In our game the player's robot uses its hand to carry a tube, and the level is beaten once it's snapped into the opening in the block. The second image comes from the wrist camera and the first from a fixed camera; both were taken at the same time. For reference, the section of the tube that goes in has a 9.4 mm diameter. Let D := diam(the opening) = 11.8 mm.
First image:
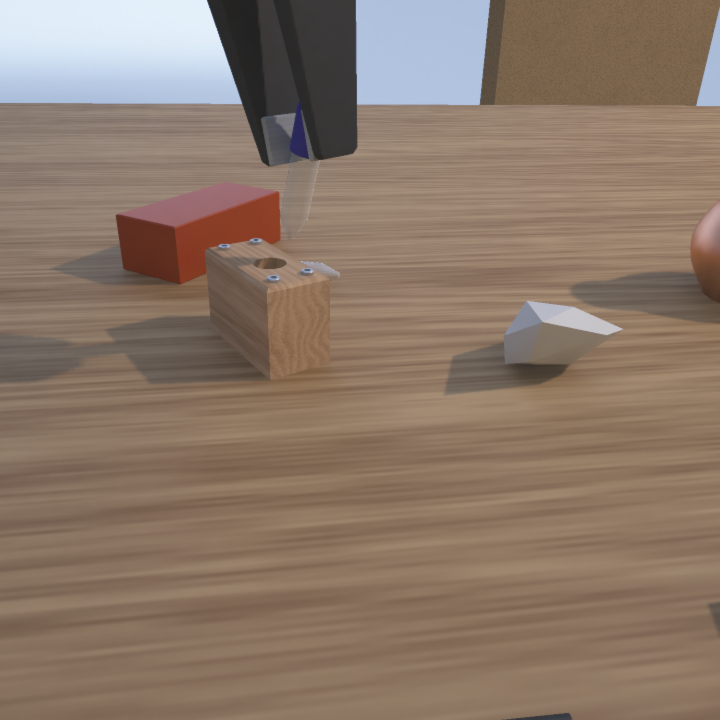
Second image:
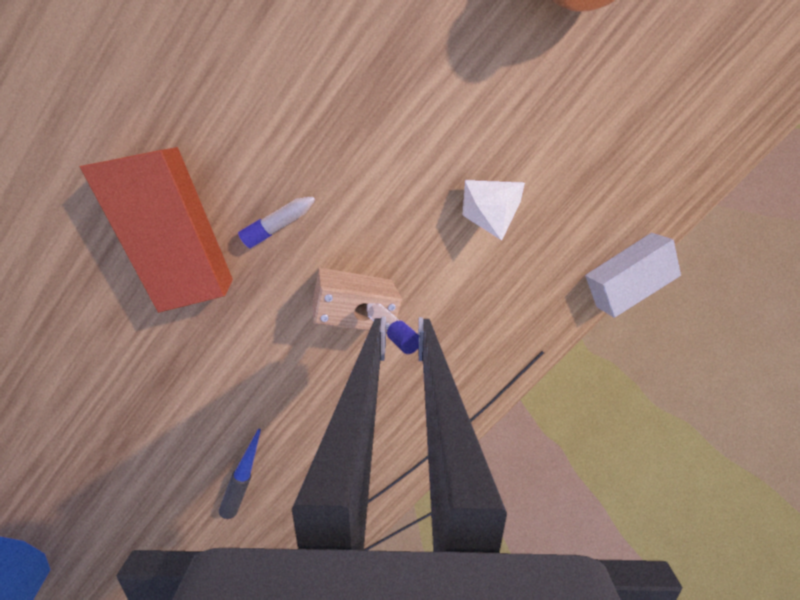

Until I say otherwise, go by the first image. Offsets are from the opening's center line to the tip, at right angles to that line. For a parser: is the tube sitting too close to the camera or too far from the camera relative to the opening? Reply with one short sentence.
It is too far from the camera.

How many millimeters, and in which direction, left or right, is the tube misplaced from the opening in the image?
7.2 mm, right

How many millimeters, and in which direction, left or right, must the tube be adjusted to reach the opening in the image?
7.2 mm, left

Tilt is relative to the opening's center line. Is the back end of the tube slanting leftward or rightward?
It slants rightward.

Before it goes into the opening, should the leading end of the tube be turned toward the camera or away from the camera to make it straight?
toward

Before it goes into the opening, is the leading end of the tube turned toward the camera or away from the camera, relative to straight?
away

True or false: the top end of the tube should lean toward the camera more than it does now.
False
